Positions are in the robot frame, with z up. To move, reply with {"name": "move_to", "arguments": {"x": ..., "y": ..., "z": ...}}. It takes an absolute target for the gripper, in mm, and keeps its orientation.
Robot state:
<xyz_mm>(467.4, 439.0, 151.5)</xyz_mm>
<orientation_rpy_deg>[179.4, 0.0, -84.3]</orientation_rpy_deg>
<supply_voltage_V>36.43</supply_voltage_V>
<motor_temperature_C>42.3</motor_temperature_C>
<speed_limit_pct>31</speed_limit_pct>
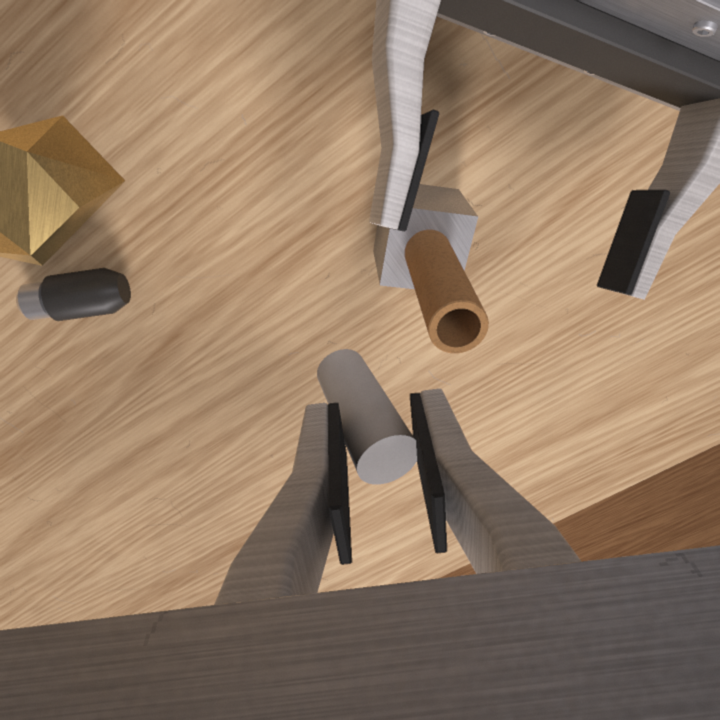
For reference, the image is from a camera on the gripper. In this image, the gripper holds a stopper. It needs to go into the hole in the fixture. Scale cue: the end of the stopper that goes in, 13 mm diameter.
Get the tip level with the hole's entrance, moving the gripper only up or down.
{"name": "move_to", "arguments": {"x": 467.4, "y": 439.0, "z": 119.8}}
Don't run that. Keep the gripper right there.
{"name": "move_to", "arguments": {"x": 467.4, "y": 439.0, "z": 151.5}}
